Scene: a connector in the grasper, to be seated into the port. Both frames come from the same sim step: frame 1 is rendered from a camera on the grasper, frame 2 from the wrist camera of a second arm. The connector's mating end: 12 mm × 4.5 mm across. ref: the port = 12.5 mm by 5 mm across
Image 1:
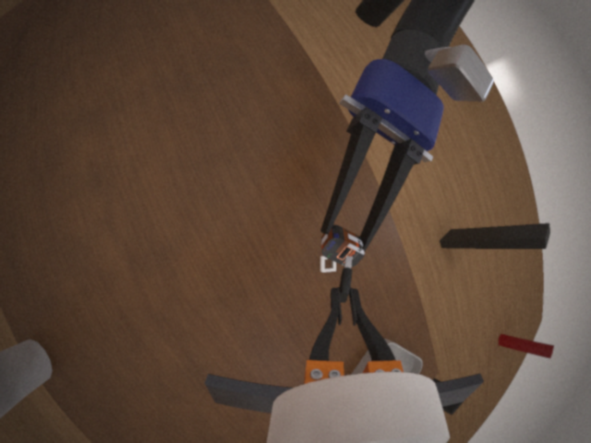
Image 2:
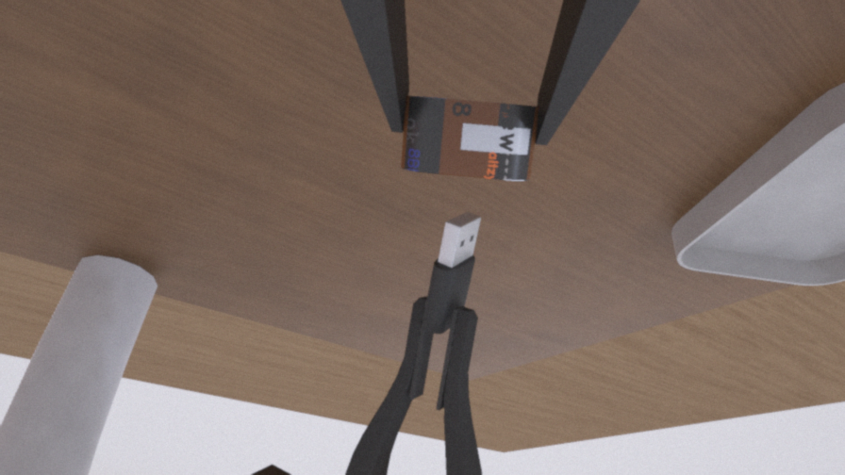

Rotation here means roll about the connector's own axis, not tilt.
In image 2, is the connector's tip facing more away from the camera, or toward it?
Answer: toward

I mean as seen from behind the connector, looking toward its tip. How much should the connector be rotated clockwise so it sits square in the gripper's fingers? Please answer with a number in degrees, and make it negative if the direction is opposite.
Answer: 1.4
